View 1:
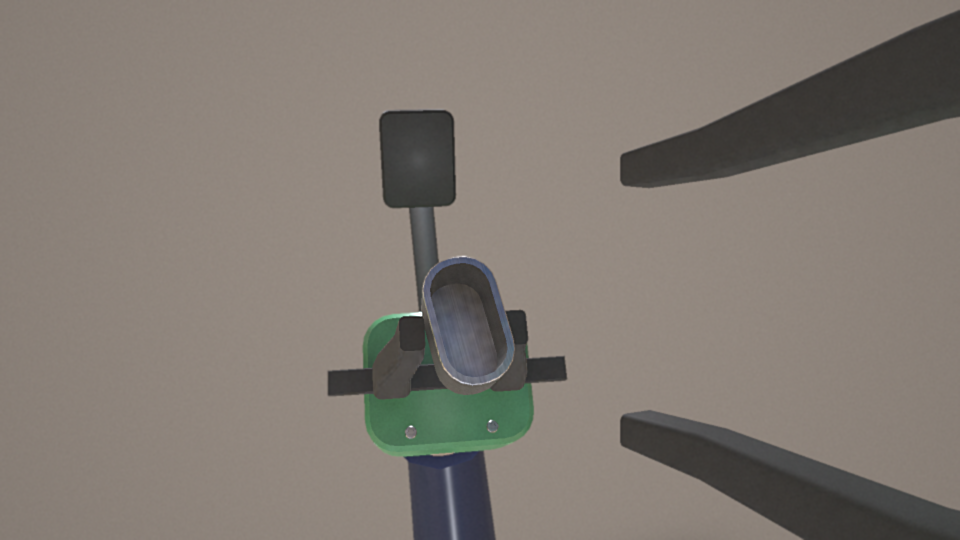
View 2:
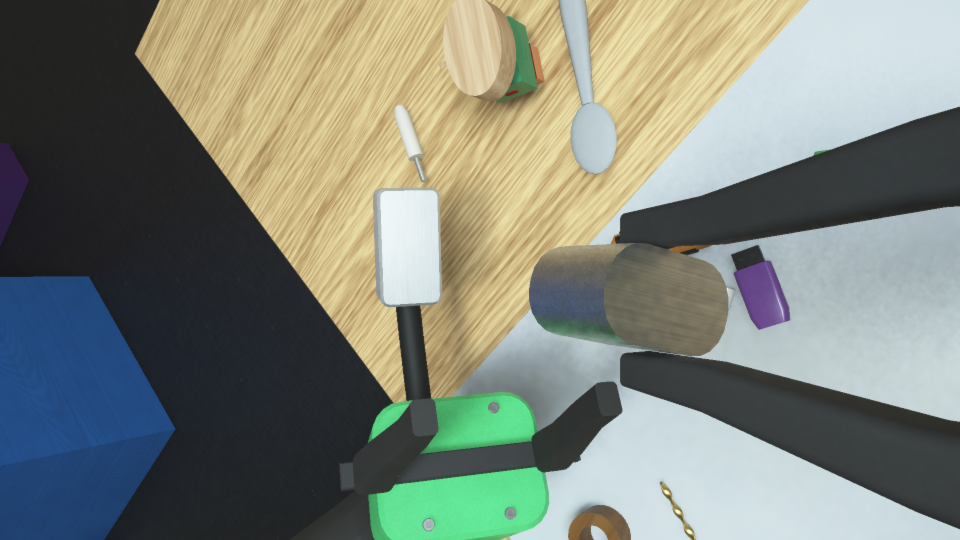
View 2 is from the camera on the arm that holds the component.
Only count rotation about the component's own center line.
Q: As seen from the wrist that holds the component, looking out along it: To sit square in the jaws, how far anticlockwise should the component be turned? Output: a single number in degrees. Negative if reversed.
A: 11

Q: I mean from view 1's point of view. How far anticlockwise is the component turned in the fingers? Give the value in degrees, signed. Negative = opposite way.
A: 11
